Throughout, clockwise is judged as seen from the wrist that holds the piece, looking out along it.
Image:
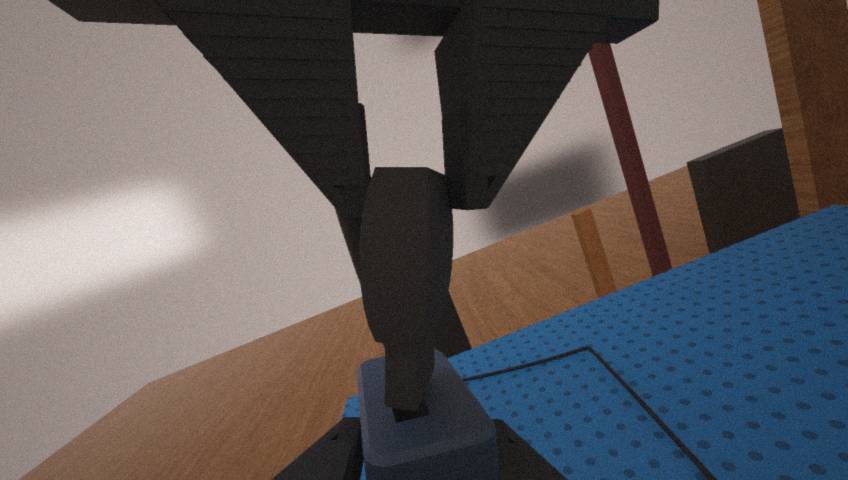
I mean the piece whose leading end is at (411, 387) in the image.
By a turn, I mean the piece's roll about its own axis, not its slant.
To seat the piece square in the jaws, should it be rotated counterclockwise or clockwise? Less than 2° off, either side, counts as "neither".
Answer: Counterclockwise
